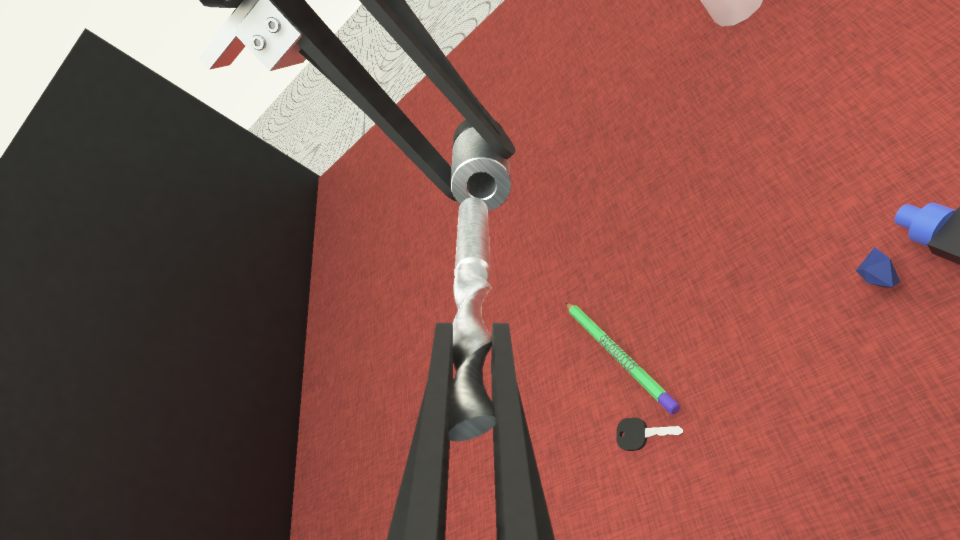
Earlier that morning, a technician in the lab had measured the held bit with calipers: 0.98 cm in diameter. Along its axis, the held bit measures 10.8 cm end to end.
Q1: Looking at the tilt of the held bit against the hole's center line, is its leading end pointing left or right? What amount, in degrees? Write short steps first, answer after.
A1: Leading end at (473,210)
50 mm back along its center line: (472,278)
If it were straight, that would be at (474,301)
The difference has a component of 1.0 px left
At about 3.77 px/mm, that's 1.0 / 3.77 = 0.3 mm
Its back end leans asin(0.3 / 50) = 0° that way
Final answer: 0 deg

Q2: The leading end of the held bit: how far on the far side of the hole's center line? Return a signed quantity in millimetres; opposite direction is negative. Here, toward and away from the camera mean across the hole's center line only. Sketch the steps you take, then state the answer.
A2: Leading end at (473,210), hole at (481,186)
Gap along the axis ≈ 9.8 mm
Pushed straight in, it lands at (473,196)
Its miss has a component of 9.9 px away from the camera
Scale that way ≈ 2.57 px/mm
Offset = 9.9 / 2.57 = 3.9 mm
Final answer: 3.9

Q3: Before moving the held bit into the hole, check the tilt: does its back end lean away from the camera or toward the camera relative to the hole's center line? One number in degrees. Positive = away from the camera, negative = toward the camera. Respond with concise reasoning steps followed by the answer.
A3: If it were straight, the held bit would be seen about 29° from end-on
It's seen about 21° from end-on
Its back end leans 29 - 21 = 8° toward the camera, so its leading end points away from the camera
Final answer: -8

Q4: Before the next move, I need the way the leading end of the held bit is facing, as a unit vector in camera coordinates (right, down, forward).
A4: [-0.01, -0.45, 0.89]

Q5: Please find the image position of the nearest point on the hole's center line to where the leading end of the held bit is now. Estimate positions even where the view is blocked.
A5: (481,199)
